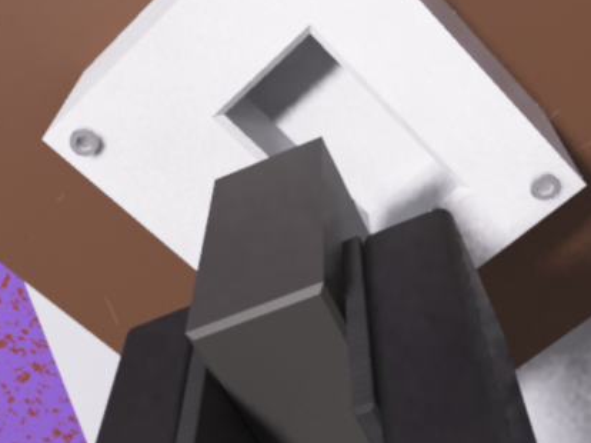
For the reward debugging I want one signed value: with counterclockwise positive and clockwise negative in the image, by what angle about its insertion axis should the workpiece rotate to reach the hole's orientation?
19°
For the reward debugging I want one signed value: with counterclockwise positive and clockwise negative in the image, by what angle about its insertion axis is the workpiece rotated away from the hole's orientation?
-19°
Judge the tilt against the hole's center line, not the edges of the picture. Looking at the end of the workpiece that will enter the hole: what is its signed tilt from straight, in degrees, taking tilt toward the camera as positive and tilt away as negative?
3°
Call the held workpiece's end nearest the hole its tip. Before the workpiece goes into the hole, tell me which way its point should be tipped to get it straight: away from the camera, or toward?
Away
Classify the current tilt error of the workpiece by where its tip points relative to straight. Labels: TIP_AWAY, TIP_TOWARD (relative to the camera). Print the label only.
TIP_TOWARD
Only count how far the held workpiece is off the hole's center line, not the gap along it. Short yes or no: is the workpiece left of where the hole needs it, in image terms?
Yes
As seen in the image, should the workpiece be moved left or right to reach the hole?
Right
